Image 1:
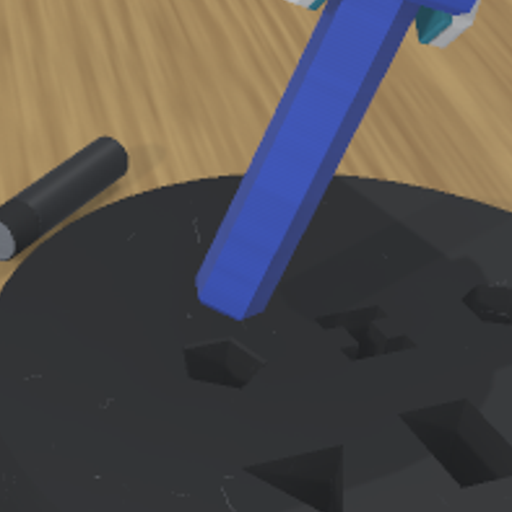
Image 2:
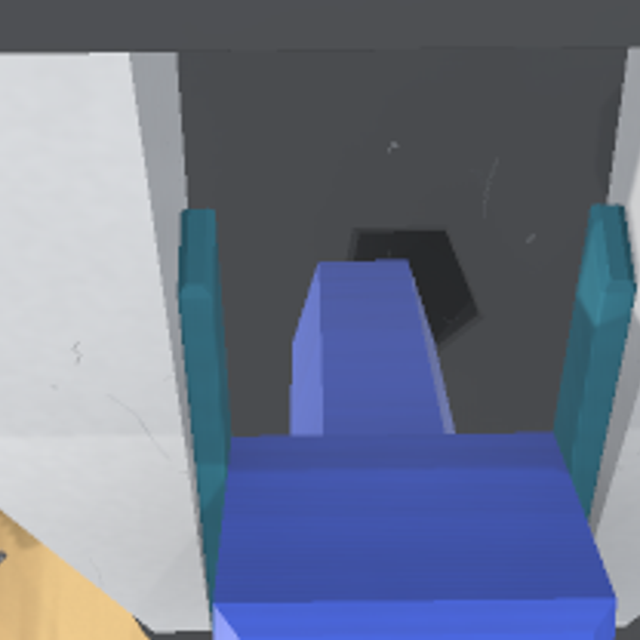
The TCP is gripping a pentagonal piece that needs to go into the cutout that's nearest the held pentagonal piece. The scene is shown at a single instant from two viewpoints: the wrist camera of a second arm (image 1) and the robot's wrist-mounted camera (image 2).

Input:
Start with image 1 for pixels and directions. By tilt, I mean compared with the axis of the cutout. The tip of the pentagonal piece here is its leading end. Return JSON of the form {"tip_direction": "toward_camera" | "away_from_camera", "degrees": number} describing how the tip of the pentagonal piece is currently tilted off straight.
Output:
{"tip_direction": "toward_camera", "degrees": 11.0}

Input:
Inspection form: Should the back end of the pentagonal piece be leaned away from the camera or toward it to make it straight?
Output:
The back end should be leaned 11.0° toward the camera.

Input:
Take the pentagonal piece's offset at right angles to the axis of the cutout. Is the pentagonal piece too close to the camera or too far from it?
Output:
Too far

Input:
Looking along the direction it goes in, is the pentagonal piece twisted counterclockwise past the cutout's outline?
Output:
No.

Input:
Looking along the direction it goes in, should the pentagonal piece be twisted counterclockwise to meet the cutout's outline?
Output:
Yes.

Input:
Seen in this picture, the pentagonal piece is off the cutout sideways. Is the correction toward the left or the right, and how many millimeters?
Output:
Toward the right, 0.8 mm

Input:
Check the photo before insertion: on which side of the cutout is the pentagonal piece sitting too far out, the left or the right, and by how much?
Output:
The left, 0.8 mm

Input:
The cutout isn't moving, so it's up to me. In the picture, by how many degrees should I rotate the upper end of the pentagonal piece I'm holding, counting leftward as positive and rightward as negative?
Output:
16.8°

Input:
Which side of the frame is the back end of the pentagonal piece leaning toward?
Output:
Right

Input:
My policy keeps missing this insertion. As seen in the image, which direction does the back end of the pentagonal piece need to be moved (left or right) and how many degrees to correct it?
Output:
Left, 16.8 degrees
